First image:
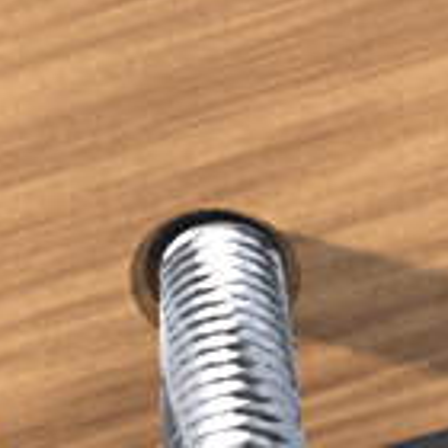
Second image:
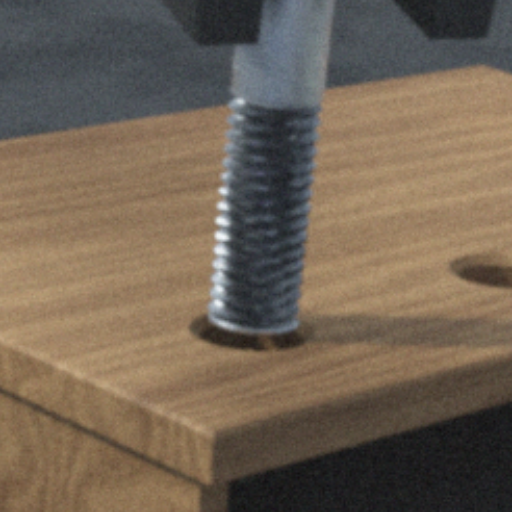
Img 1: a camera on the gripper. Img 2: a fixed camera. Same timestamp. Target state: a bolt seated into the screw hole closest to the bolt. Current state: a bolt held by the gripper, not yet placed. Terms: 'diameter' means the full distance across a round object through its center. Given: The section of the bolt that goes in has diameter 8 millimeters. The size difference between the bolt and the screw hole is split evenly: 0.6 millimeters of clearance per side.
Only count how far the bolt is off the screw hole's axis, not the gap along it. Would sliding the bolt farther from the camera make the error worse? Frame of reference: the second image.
Yes
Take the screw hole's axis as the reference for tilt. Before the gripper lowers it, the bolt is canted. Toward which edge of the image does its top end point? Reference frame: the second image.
Right
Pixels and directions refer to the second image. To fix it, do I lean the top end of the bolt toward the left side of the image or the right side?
Left side
